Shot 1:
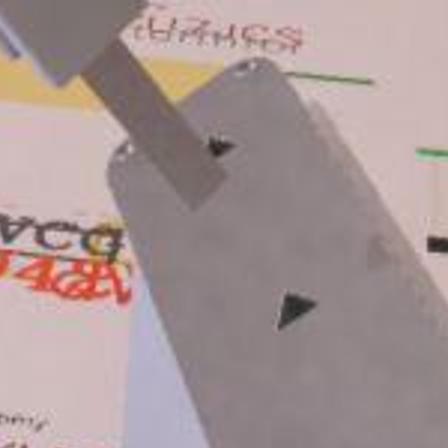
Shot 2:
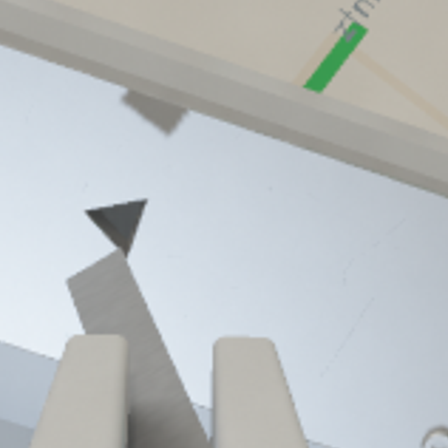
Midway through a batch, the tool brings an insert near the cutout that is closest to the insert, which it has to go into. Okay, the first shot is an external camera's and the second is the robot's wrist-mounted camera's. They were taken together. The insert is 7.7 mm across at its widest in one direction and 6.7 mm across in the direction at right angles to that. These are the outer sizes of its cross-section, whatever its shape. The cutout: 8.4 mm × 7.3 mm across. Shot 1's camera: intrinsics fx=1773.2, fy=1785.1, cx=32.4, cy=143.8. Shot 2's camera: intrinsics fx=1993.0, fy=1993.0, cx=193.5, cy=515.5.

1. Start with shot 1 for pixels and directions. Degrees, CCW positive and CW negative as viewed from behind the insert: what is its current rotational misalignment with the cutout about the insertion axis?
18°
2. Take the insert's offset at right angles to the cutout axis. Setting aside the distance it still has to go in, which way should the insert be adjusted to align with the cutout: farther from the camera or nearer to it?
Nearer
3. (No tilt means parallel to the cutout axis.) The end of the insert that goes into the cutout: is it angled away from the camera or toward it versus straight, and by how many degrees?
Away from the camera, 10°
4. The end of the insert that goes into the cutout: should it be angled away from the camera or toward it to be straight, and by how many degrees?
Toward the camera, 10°
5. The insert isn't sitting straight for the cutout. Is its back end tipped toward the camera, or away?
Toward
